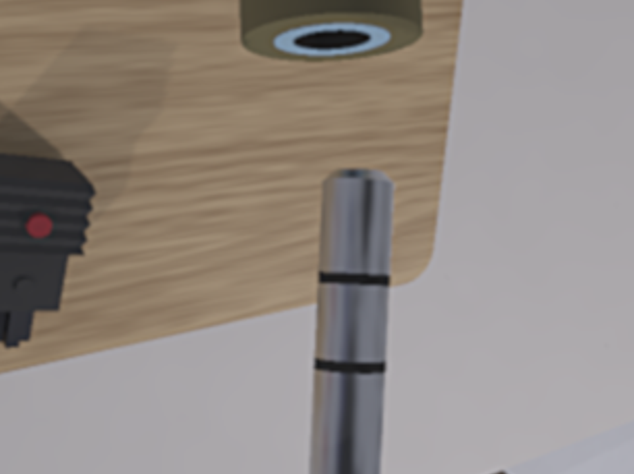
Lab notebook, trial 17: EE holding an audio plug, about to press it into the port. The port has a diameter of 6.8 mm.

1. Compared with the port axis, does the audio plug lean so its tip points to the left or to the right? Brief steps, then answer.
Tip at (358, 171)
20 mm back along its center line: (348, 398)
If it were straight, that would be at (370, 398)
The difference has a component of 22.3 px to the left
At about 11.38 px/mm, that's 22.3 / 11.38 = 2.0 mm
Its rear end leans asin(2.0 / 20) = 6° that way, so its tip points to the right
Answer: right
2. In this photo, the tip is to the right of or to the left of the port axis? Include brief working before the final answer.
Tip at (358, 171), port at (332, 39)
Gap along the axis ≈ 11.3 mm
Pushed straight in, it lands at (352, 44)
Its miss has a component of 20.2 px to the right
Scale that way ≈ 11.44 px/mm
Offset = 20.2 / 11.44 = 1.8 mm
Answer: right
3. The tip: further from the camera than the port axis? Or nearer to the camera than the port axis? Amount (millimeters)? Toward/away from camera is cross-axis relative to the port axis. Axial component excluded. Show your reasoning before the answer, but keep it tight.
Tip at (358, 171), port at (332, 39)
Gap along the axis ≈ 11.3 mm
Pushed straight in, it lands at (352, 44)
Its miss has a component of 6.0 px further from the camera
Scale that way ≈ 2.93 px/mm
Offset = 6.0 / 2.93 = 2.0 mm
Answer: further, 2.0 mm
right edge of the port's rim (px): (371, 37)
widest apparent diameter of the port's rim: 79 px
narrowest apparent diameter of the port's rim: 20 px
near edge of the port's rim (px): (331, 29)
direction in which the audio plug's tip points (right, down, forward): [0.05, -1.00, 0.03]
